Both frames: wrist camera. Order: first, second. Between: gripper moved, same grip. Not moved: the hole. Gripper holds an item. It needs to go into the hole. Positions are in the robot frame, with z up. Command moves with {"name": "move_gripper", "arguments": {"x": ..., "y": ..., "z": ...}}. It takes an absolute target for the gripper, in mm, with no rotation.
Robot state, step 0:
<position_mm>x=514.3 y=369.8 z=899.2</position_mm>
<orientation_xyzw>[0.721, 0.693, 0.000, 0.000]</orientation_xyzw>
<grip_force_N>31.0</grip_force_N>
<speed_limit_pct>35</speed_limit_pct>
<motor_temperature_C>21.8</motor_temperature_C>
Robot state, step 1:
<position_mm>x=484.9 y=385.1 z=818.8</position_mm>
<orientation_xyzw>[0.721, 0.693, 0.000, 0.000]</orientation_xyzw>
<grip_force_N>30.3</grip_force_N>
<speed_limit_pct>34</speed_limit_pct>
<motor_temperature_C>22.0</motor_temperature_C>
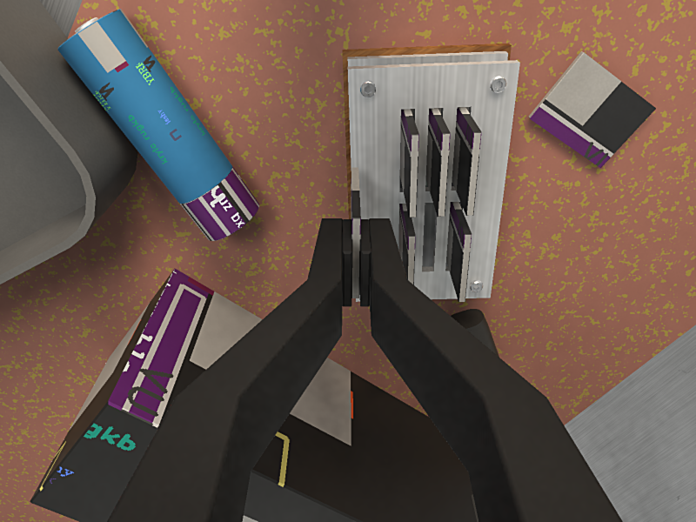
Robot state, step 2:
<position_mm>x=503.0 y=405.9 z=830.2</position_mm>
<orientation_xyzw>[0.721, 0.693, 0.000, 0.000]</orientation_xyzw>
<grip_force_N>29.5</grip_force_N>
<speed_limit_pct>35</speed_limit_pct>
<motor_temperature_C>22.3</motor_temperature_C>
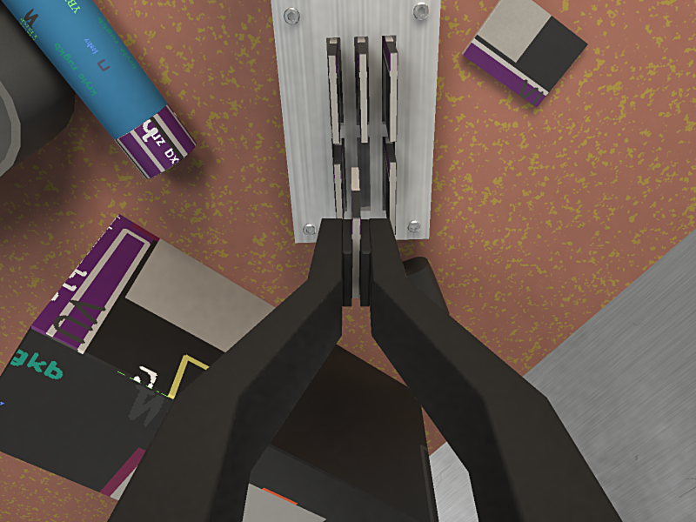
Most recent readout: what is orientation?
[0.721, 0.693, 0.000, 0.000]
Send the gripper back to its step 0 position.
{"name": "move_gripper", "arguments": {"x": 514.3, "y": 369.8, "z": 899.2}}
